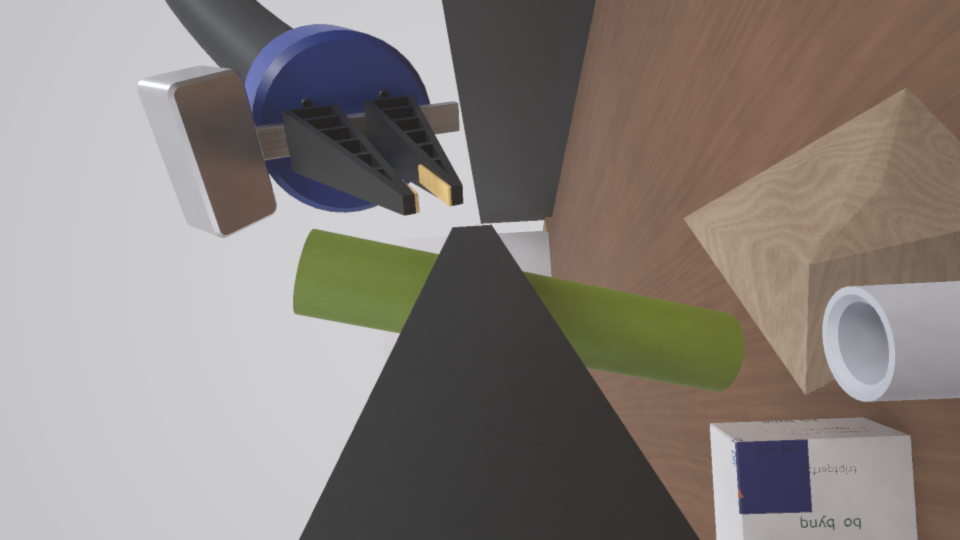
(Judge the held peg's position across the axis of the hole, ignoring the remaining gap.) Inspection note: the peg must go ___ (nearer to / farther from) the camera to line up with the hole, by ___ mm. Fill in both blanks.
Nearer to, 1.5 mm
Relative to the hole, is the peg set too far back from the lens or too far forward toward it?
Too far back from the lens, 1.5 mm.
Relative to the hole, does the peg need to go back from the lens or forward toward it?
Forward toward the lens, 1.5 mm.
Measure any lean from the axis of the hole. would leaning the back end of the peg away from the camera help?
yes
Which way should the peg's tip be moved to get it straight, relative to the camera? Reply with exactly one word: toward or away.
toward
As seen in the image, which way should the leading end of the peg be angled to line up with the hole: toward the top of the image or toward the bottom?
top
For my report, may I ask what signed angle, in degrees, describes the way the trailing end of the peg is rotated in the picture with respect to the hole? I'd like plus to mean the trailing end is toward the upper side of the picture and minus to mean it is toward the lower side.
+12°
